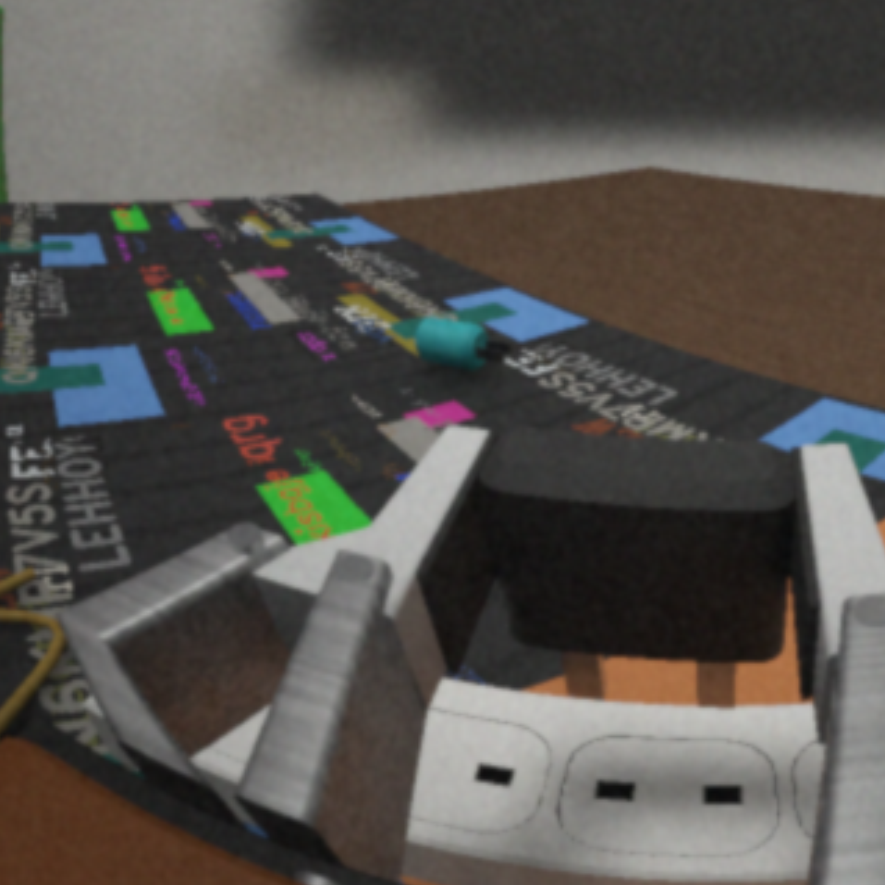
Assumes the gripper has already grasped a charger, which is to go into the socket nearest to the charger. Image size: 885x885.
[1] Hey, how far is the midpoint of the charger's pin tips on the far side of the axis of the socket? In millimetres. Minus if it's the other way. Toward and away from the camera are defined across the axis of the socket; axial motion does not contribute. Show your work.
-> Tip at (651, 698), socket at (668, 793)
Gap along the axis ≈ 43.1 mm
Pushed straight in, it lands at (663, 814)
Its miss has a component of 20.4 px nearer to the camera
Scale that way ≈ 3.4 px/mm
Offset = 20.4 / 3.4 = 6.0 mm
Answer: -6.0
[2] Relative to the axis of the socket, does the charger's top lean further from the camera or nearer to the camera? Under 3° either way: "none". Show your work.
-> Tip at (651, 698)
50 mm back along its center line: (638, 501)
If it were straight, that would be at (635, 485)
The difference has a component of 15.8 px nearer to the camera
At about 3.58 px/mm, that's 15.8 / 3.58 = 4.4 mm
Its top leans asin(4.4 / 50) = 5° that way, so its tip points further from the camera
Answer: nearer
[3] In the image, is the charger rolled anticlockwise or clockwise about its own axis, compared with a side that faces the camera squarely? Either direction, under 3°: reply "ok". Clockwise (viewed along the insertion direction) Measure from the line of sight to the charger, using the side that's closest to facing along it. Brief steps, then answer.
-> Across its tip, its midline runs from (570, 690) to (734, 701)
Square to the camera, that would run from (569, 698) to (734, 693)
So it's rolled about 8° clockwise
Answer: clockwise
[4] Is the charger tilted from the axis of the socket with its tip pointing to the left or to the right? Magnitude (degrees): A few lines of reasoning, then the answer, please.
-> Tip at (651, 698)
50 mm back along its center line: (638, 501)
If it were straight, that would be at (635, 485)
The difference has a component of 2.3 px to the right
At about 7.02 px/mm, that's 2.3 / 7.02 = 0.3 mm
Its top leans asin(0.3 / 50) = 0° that way
Answer: 0°
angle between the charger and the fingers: 91°
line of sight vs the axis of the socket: 34°
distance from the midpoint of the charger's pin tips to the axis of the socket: 6.2 mm
